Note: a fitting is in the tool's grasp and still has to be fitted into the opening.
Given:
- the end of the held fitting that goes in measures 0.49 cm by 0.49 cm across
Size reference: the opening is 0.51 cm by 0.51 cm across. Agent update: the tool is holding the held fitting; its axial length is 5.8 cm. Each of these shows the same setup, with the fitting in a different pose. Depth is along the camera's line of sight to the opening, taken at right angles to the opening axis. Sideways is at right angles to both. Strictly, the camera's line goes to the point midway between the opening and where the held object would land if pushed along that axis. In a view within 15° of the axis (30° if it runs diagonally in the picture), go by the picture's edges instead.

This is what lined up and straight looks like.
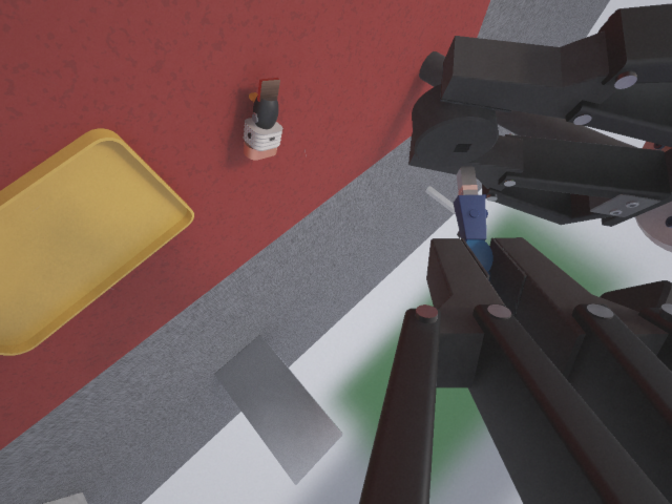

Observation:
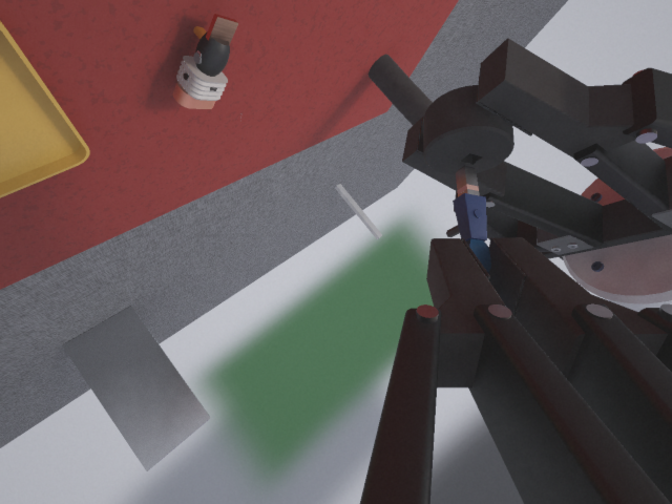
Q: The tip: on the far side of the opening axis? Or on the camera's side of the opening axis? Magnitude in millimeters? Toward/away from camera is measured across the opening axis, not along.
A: Far side, 2.5 mm
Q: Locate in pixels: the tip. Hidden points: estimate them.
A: (465, 169)
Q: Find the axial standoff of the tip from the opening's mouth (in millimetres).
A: 2.3 mm

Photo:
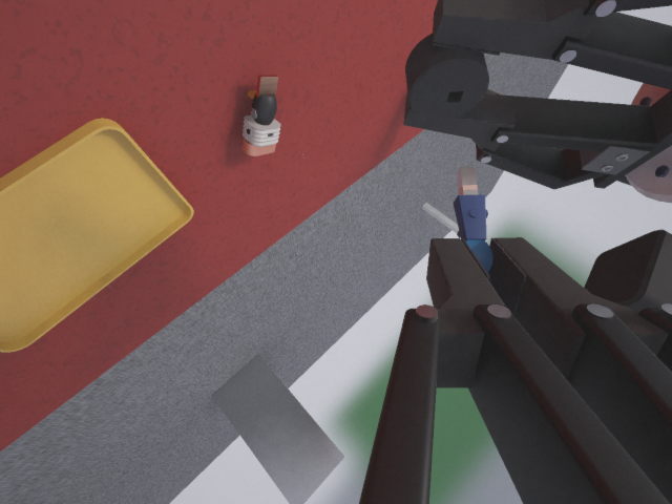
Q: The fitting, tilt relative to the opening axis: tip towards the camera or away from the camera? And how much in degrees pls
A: Towards, 3°
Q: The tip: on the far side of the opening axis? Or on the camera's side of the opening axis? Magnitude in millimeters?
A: Far side, 3.5 mm
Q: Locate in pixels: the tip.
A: (464, 169)
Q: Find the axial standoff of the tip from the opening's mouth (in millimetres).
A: 29.9 mm

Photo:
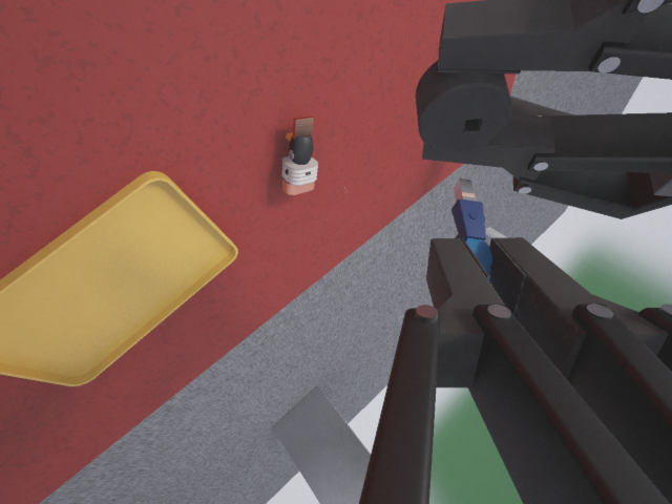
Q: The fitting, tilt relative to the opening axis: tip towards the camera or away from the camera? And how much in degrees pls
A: Away, 7°
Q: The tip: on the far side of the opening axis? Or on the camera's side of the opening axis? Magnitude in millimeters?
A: Far side, 21.6 mm
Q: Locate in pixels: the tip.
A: (462, 182)
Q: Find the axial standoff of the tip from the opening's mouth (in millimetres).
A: 6.0 mm

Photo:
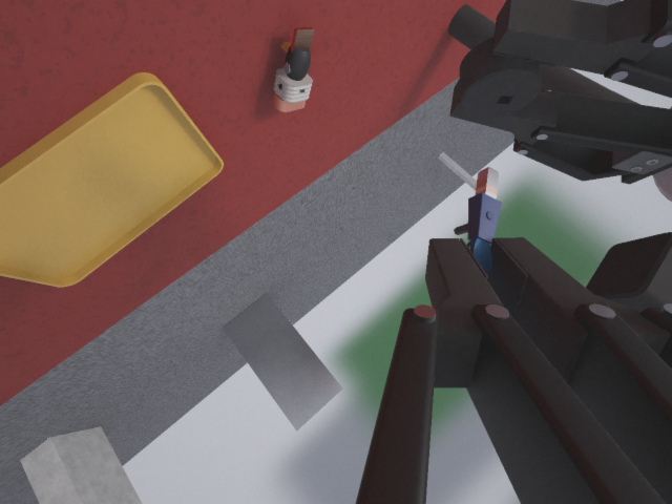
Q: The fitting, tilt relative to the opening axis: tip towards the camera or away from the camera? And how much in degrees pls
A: Away, 10°
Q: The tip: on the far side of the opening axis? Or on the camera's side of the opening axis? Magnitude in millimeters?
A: Camera's side, 13.7 mm
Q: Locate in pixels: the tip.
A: (488, 171)
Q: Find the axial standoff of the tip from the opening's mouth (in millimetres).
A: 35.8 mm

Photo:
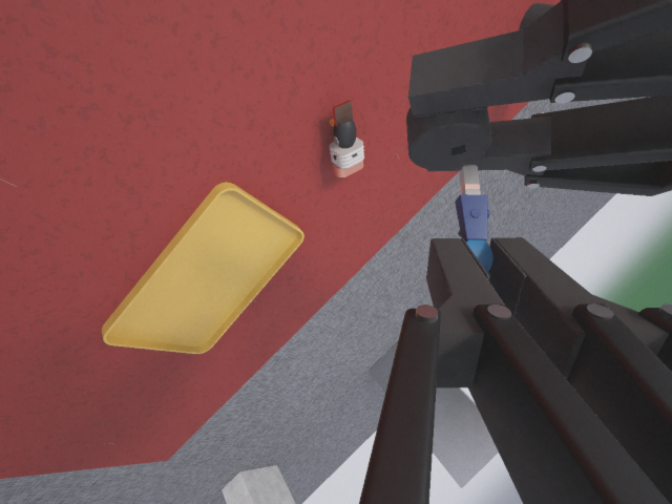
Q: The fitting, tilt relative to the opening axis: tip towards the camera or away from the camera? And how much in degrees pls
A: Towards, 1°
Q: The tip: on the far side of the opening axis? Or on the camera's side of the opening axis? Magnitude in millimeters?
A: Camera's side, 0.2 mm
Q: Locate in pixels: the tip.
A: (467, 167)
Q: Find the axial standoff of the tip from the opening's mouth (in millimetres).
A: 7.8 mm

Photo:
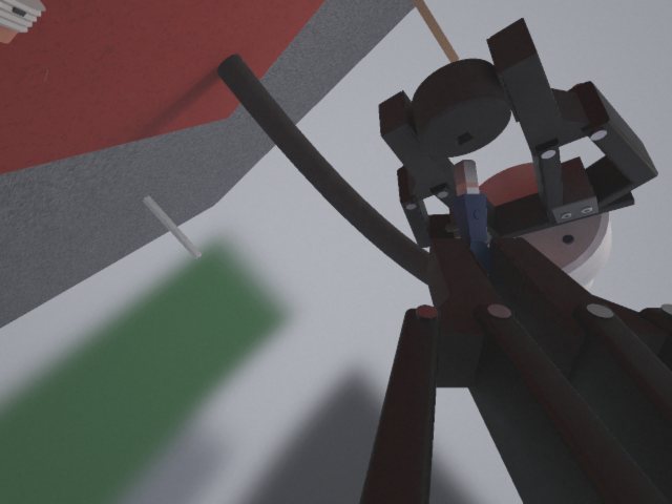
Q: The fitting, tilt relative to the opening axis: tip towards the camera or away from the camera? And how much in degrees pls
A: Towards, 13°
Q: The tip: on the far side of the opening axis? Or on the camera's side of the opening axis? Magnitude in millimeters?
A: Far side, 0.5 mm
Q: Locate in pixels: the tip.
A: (464, 161)
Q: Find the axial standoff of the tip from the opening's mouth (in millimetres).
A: 8.1 mm

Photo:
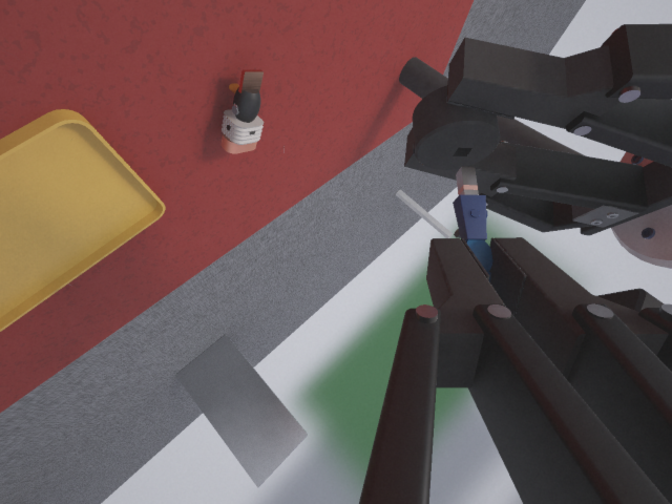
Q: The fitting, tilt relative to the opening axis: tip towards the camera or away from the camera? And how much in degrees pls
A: 0°
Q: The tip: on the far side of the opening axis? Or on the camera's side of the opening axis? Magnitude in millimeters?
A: 0.0 mm
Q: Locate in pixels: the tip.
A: (464, 169)
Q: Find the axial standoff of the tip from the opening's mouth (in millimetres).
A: 7.0 mm
